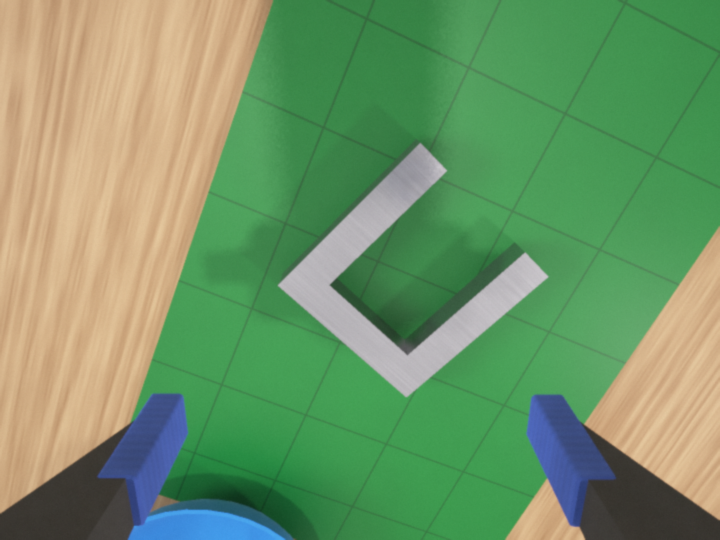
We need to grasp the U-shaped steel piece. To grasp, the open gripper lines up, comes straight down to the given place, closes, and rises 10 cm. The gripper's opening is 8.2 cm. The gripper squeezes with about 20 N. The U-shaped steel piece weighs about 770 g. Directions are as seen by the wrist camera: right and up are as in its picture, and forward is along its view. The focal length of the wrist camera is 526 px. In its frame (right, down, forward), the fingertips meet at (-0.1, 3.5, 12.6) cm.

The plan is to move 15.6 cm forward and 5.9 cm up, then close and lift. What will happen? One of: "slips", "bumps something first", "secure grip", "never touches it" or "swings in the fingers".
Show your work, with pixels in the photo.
Open fingertips: (282, 224) and (435, 225)
Their height above the table: 0.5 cm
Way in: clear.
The fingers overlap it by 1.5 cm from their tips.
Width at the pads: 3.6 cm
Once gripped, the pads press on it about 25° from head-on.
Weight: about 770 g
Center of mass: (398, 286), 4.0 cm horizontally from the middle of where it's gripped
That's more twist than the pads can resist.
Answer: swings in the fingers

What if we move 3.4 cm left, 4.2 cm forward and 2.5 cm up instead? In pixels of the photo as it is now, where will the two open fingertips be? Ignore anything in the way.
(122, 300) and (379, 301)

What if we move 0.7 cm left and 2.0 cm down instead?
(156, 498) and (498, 499)

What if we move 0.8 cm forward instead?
(197, 405) and (517, 406)
